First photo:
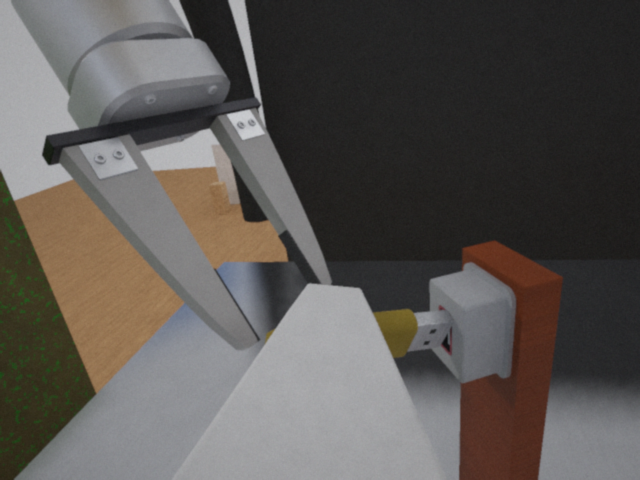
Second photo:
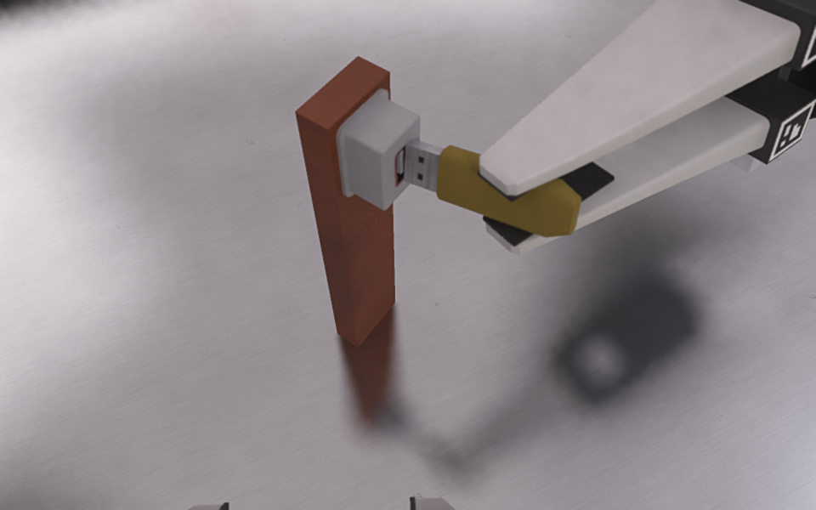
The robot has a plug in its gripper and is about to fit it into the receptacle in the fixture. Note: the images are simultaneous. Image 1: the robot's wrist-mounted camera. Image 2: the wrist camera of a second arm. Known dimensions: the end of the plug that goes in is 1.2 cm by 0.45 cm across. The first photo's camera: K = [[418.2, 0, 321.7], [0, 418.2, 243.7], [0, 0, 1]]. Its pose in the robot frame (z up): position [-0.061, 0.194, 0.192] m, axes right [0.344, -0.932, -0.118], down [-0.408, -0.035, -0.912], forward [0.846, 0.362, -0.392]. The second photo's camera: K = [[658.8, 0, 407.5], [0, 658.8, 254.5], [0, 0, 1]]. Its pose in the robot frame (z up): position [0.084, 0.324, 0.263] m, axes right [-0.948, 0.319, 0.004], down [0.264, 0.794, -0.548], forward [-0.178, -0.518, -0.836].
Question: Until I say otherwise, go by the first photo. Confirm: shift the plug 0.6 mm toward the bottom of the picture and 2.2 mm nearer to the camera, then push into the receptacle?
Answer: No. That move goes the wrong way. Tilt the plug's rear end 7° toward the bottom of the picture and 9° further from the camera, pivoting on its leading end. Twist it 21° anticlockwise, as seen from its rear end. Move the plug 0.6 mm toward the bottom of the picture and 2.2 mm further from the camera. Then guide it straight in.
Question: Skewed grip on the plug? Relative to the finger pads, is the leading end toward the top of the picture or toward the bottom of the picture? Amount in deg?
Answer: 0°
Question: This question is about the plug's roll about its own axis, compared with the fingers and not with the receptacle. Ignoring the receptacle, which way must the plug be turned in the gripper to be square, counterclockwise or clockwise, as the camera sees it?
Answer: It must be turned counterclockwise in the gripper.
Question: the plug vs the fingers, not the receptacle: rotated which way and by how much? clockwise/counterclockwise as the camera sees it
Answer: clockwise, 21°
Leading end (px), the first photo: [443, 328]
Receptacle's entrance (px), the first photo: [445, 330]
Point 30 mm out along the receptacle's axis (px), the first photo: [348, 357]
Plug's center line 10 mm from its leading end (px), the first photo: [412, 332]
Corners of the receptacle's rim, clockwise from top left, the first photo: [440, 307], [450, 316], [450, 353], [440, 343]
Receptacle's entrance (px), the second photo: [402, 165]
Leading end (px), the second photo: [408, 160]
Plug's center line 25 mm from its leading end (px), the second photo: [484, 185]
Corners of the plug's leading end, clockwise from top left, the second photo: [405, 143], [414, 138], [412, 176], [403, 181]
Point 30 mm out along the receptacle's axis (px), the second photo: [490, 213]
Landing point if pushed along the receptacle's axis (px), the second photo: [404, 158]
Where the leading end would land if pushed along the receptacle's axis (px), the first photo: [447, 327]
